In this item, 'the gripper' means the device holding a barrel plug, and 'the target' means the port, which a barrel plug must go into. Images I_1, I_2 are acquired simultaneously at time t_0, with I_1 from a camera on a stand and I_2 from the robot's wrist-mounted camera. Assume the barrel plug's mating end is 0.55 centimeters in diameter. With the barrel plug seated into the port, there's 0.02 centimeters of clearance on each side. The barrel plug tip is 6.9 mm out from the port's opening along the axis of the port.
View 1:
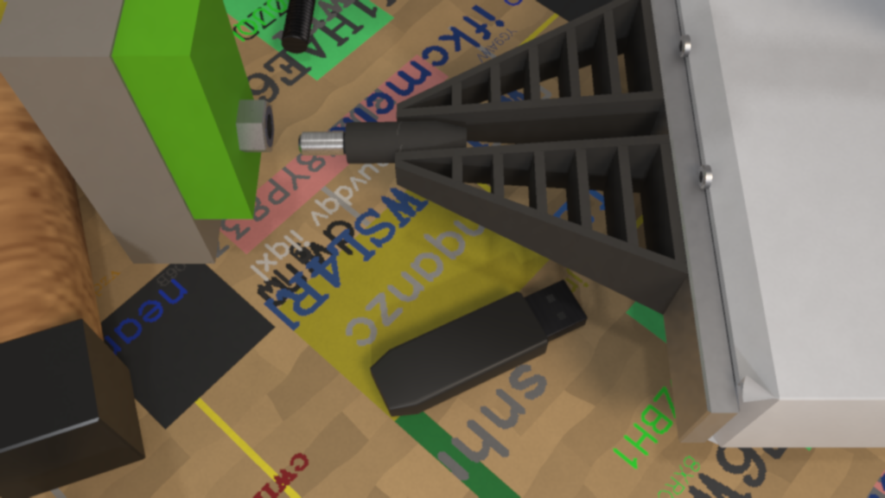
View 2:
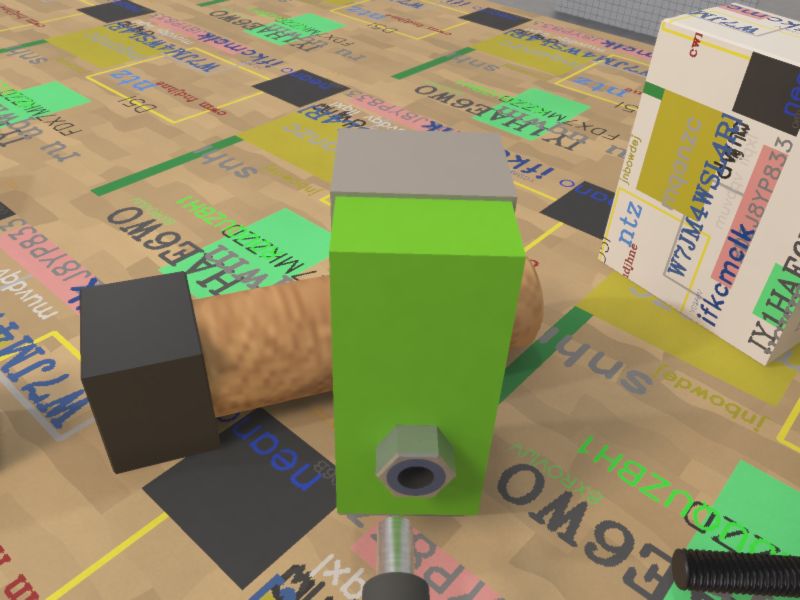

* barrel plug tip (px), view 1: (299,143)
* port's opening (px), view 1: (269,126)
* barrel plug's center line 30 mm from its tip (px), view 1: (430,142)
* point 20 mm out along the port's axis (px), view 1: (356,126)
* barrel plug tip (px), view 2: (395,522)
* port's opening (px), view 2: (416,477)
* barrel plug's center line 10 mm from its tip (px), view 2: (395,583)
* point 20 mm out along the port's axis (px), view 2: (420,598)
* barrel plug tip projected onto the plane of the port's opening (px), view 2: (394,485)
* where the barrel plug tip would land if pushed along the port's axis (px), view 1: (269,143)

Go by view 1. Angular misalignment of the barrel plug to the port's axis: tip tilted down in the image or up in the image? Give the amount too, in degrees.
down, 0.7 degrees

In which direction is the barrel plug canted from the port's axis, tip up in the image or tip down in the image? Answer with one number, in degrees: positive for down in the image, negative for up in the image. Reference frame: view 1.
0.7

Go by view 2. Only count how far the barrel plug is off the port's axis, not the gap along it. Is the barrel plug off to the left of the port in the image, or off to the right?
It's off to the left.

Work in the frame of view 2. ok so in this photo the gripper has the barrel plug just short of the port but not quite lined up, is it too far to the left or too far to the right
too far to the left
